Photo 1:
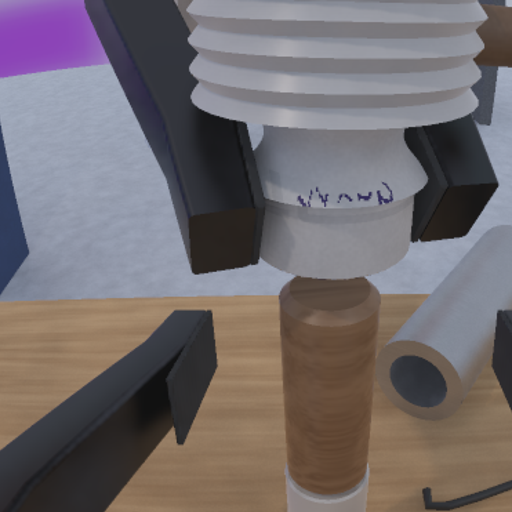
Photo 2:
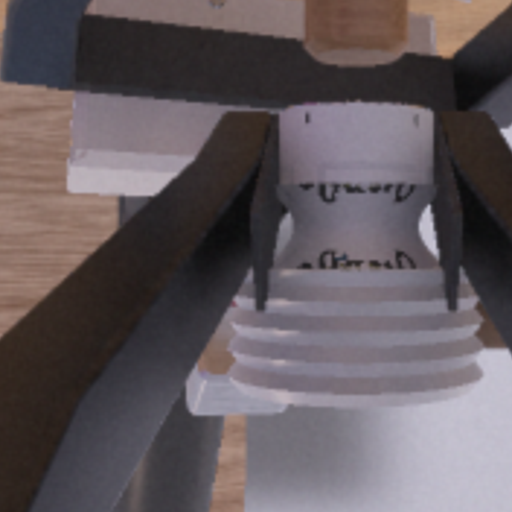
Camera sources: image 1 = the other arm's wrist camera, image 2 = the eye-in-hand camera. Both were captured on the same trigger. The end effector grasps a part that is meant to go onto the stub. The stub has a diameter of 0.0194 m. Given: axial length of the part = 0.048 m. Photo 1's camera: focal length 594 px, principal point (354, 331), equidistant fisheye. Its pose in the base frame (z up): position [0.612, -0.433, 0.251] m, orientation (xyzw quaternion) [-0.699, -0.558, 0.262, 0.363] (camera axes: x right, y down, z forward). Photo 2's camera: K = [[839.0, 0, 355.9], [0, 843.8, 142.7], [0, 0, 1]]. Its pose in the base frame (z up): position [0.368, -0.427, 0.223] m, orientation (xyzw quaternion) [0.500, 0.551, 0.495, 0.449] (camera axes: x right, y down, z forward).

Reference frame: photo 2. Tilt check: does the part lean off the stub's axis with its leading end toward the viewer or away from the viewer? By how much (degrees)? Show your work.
If it were straight, the part would be seen about 82° from end-on
It's seen about 82° from end-on
Its rear end leans 82 - 82 = 0°
So: 0°
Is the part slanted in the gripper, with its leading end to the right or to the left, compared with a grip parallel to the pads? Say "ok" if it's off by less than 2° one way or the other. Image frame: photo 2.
ok
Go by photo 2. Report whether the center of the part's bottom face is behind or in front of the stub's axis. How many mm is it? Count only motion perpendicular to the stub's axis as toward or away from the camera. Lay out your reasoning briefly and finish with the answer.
Photo 2: leading end at (356, 113), stub at (356, 57)
Photo 1: leading end at (331, 239), stub at (330, 287)
Let g be the gap along the axis, d the offset away from photo 2's camera, and s the offset to the right in photo 2
s ≈ 0.0 mm
In photo 2 it looks 10.0 mm out along the axis: 0.98 g + 0.21 d = 10.0
In photo 1 it looks 8.6 mm out along the axis: 0.84 g - 0.51 d + 0.17 s = 8.6
Solving: g = 10.2 mm, d = 0.0 mm
So: 0.0 mm
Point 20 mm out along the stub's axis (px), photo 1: (332, 189)
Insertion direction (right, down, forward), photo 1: [-0.04, 0.80, 0.60]
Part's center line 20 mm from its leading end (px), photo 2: (356, 223)
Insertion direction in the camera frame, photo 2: [0.00, -0.99, 0.11]
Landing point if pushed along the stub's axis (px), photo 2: (356, 57)
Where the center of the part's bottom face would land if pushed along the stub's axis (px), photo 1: (330, 287)
